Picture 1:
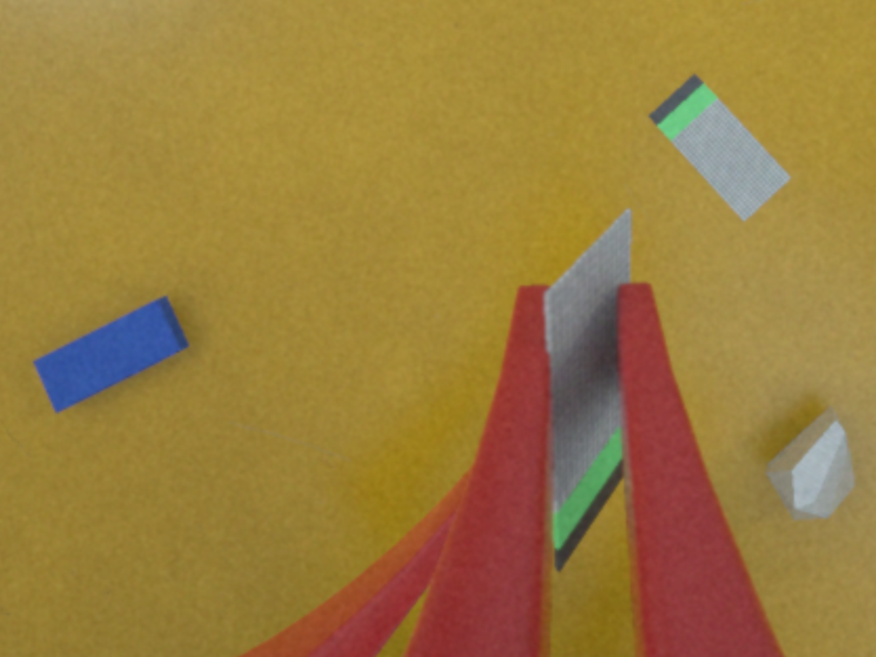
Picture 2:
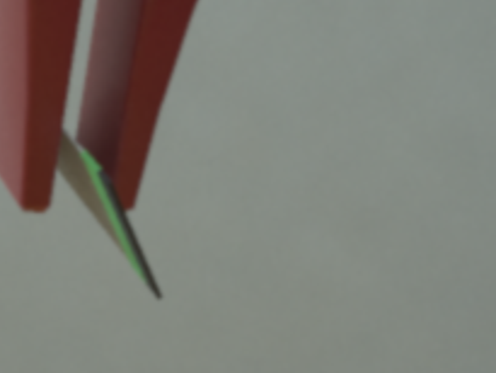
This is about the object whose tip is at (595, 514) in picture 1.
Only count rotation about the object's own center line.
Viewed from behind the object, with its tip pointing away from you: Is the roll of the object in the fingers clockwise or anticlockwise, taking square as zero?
Clockwise
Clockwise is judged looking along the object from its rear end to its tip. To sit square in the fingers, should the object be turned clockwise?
No
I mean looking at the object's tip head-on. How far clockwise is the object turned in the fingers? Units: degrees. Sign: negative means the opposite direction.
-31
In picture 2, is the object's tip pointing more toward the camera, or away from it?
Toward
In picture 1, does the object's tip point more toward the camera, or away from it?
Away
